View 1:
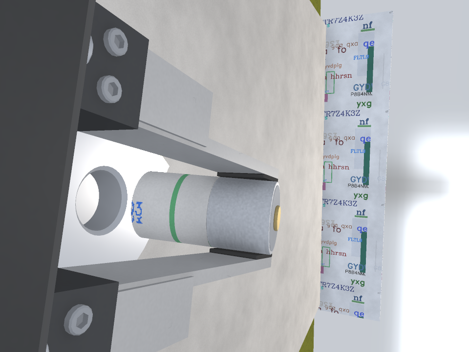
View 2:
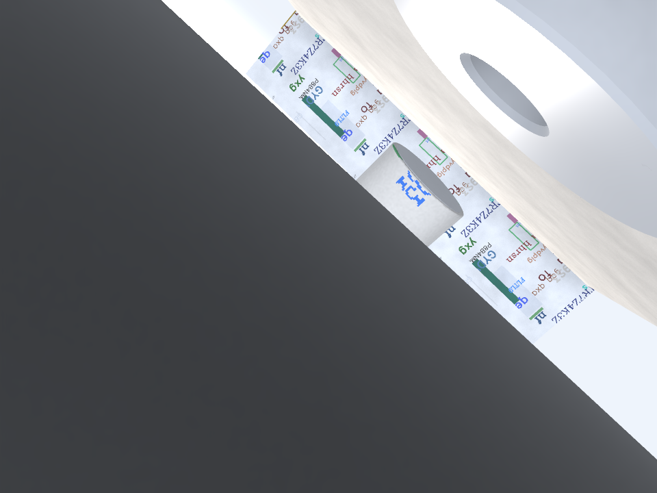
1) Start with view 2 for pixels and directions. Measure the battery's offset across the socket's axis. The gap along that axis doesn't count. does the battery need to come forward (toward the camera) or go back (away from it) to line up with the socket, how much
back, 4.8 mm
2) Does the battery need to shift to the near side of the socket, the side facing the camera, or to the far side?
far
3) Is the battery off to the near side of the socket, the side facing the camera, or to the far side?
near
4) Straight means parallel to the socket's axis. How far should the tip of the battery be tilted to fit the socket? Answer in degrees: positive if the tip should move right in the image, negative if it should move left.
-3°
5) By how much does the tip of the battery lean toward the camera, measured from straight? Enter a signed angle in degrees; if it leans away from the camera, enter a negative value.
10°
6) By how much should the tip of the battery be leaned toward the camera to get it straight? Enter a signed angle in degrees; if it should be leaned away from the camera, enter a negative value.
-10°
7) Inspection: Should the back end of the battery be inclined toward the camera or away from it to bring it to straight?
The back end should be inclined 10° toward the camera.
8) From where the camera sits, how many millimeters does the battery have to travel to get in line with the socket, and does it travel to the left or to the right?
1.1 mm, to the left
